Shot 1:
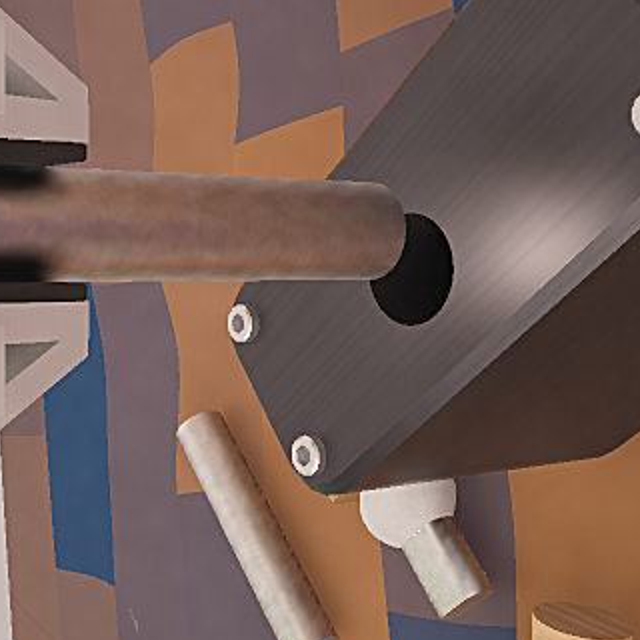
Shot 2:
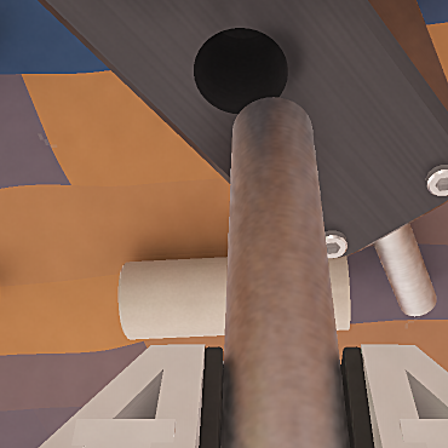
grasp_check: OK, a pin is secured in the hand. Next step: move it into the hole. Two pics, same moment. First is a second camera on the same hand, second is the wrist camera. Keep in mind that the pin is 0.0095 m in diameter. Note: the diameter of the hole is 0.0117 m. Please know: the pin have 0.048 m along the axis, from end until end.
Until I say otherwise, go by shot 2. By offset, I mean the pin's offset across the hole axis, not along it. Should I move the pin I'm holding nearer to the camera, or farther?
I should move it nearer.
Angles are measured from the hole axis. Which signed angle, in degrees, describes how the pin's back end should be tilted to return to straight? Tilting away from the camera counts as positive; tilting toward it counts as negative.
+1.8°
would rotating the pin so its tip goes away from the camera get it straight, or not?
no
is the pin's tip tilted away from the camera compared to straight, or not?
yes
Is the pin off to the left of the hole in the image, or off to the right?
It's off to the right.
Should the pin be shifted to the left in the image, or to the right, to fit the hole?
It should be shifted to the left.
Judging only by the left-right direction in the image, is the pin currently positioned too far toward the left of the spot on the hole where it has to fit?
No
